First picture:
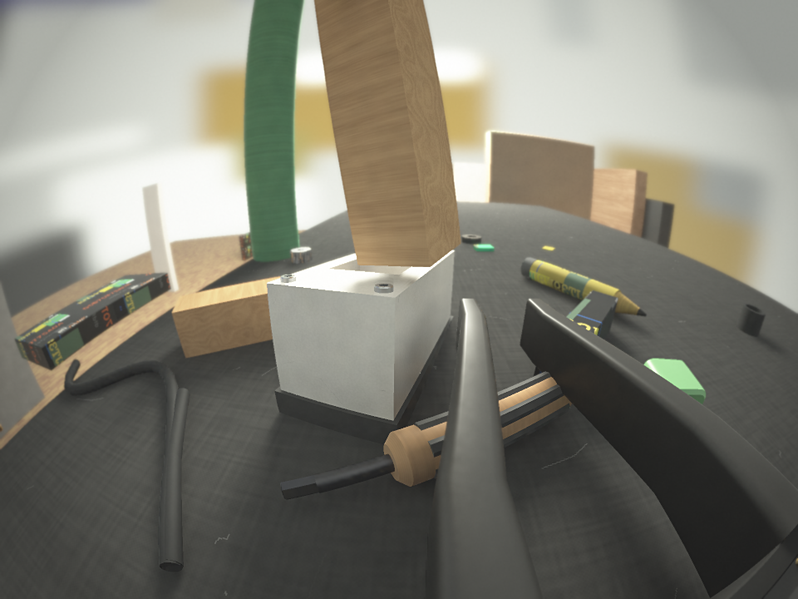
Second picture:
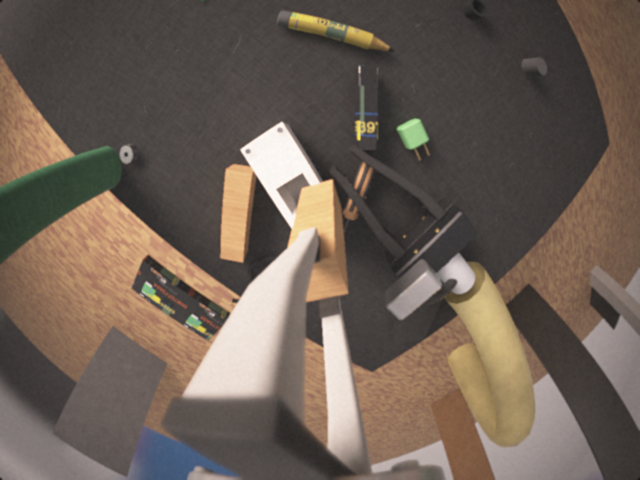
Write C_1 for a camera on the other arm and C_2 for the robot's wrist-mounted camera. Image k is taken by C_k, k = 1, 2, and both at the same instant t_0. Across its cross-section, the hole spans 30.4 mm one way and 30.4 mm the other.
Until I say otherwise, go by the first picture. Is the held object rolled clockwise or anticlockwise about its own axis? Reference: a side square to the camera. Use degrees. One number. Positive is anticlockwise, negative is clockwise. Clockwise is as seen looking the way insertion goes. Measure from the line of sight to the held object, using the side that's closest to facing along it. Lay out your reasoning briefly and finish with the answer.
Across its tip, its midline runs from (379, 253) to (447, 254)
Square to the camera, that would run from (373, 259) to (449, 248)
So it's rolled about 31° clockwise
Answer: -31

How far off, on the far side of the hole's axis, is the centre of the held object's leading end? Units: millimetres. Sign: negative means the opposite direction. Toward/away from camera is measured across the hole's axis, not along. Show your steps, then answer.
The first picture: tip at (411, 253), hole at (376, 264)
The second picture: tip at (321, 197), hole at (297, 194)
Let g be the gap along the axis, d the offset away from the first picture's camera, and s the offset to the right in the first picture
s ≈ 13.7 mm
In the first picture it looks 4.3 mm out along the axis: 0.98 g + 0.18 d - 0.01 s = 4.3
In the second picture it looks 21.8 mm across the axis (right is positive): -0.97 d + 0.25 s = 21.8
Solving: g = 8.0 mm, d = -18.9 mm
Answer: -18.9

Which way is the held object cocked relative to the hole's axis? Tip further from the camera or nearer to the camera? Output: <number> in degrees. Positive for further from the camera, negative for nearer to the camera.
6

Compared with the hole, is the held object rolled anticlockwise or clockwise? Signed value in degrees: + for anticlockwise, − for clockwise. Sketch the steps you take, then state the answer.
Across its tip, its midline runs from (379, 253) to (447, 254)
Matched to the hole, that would run from (376, 255) to (449, 251)
So it's rolled about 13° clockwise
Answer: -13

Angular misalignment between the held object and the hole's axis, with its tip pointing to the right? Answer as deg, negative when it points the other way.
10

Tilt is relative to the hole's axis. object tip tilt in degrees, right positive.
10

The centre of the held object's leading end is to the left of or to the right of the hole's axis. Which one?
right

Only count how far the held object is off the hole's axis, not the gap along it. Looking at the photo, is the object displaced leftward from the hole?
No
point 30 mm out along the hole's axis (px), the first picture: (377, 194)
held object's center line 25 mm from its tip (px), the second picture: (321, 210)
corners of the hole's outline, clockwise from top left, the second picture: (275, 189), (302, 172), (319, 199), (292, 215)
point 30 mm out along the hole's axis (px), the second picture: (293, 201)
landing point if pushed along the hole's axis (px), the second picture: (321, 195)
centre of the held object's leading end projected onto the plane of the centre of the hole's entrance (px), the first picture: (410, 274)

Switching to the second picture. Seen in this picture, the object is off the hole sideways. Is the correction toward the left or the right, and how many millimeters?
Toward the left, 23.3 mm

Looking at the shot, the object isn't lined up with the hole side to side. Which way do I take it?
Left
